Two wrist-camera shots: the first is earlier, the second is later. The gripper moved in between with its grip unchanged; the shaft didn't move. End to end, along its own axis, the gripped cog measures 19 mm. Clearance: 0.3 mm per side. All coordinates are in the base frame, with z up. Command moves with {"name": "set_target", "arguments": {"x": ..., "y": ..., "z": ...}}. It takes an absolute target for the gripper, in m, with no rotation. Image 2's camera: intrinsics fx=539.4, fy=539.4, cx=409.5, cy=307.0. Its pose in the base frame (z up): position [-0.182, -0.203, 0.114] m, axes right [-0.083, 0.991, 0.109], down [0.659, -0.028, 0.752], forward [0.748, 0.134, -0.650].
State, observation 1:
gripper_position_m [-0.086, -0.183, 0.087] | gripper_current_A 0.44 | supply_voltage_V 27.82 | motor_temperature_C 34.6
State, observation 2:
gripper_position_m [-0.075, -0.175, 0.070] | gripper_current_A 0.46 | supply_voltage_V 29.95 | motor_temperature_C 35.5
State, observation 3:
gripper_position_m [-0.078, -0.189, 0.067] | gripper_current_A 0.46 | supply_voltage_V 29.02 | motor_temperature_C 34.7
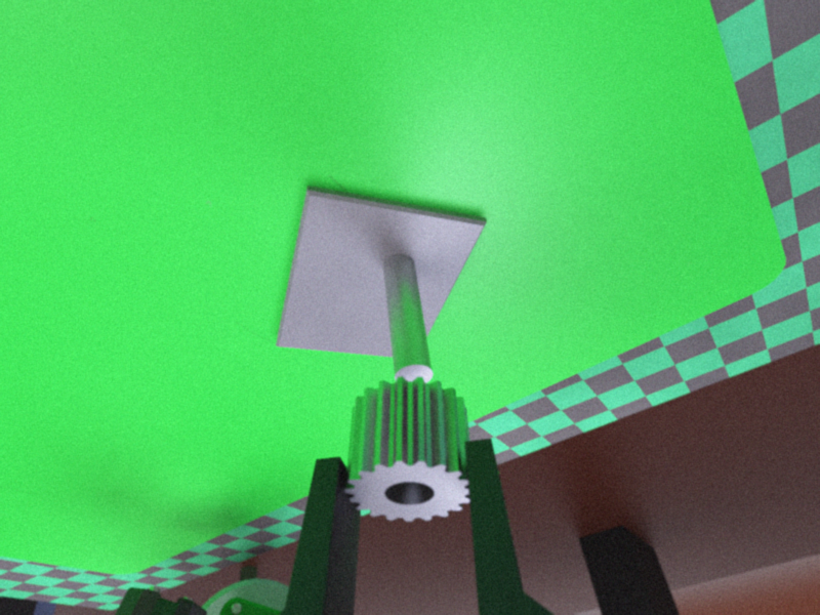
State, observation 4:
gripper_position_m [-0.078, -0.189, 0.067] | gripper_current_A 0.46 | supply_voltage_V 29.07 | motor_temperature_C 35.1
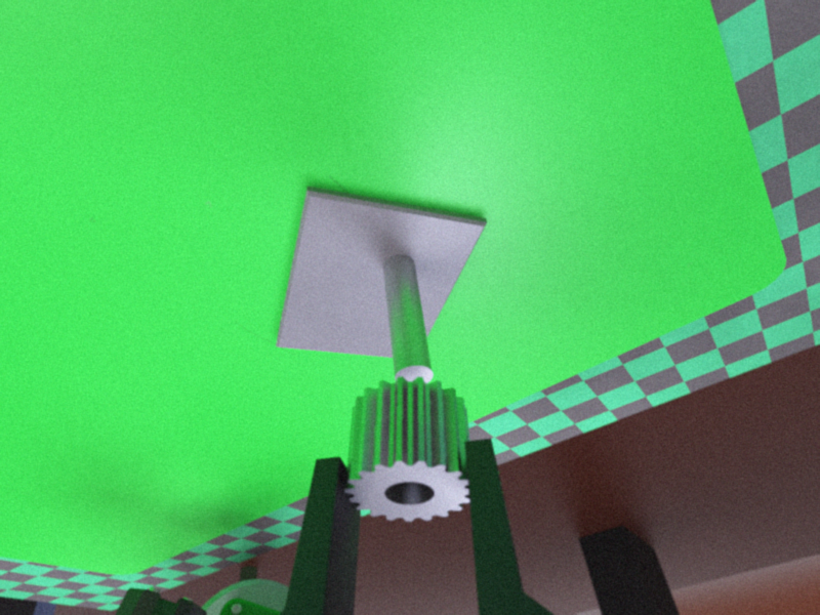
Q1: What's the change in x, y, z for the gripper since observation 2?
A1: [-0.003, -0.014, -0.003]

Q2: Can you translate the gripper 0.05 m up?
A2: {"name": "set_target", "arguments": {"x": -0.078, "y": -0.189, "z": 0.117}}

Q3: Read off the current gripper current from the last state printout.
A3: 0.46 A
